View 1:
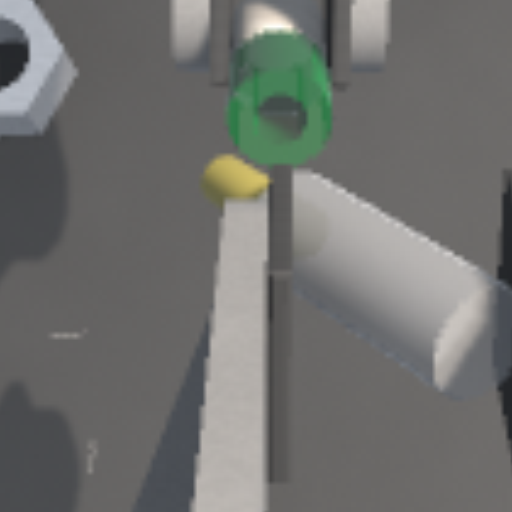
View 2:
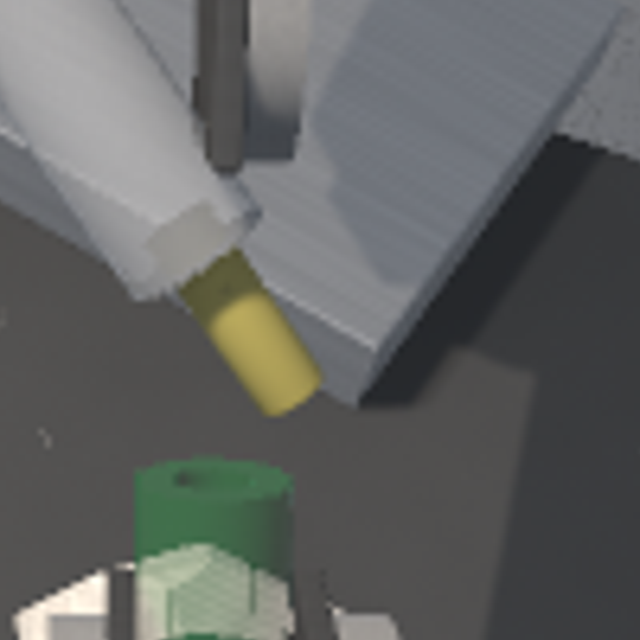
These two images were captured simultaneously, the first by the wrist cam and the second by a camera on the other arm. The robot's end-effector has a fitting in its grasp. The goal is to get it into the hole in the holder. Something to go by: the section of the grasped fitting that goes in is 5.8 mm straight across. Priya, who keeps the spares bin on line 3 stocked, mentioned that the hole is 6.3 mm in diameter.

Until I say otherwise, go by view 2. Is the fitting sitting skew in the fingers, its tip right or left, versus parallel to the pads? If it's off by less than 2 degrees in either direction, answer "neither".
Right
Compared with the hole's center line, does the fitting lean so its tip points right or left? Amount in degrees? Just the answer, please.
Right, 34.8 degrees
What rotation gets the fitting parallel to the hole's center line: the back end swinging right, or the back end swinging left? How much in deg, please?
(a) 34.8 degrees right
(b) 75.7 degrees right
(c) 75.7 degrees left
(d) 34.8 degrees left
a
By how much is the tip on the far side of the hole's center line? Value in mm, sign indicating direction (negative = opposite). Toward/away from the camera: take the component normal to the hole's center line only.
+5.7
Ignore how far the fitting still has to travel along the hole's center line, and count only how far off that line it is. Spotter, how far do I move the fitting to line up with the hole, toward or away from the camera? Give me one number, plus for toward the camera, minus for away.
+5.7 mm
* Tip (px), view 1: (221, 178)
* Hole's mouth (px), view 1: (279, 119)
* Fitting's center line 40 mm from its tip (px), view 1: (454, 326)
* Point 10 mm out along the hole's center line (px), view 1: (280, 154)
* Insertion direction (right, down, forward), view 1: [0.00, -0.36, 0.93]
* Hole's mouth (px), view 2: (213, 479)
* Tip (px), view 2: (294, 396)
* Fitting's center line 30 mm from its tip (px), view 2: (75, 77)
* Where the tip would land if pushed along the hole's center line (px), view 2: (292, 461)
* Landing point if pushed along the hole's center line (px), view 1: (222, 159)
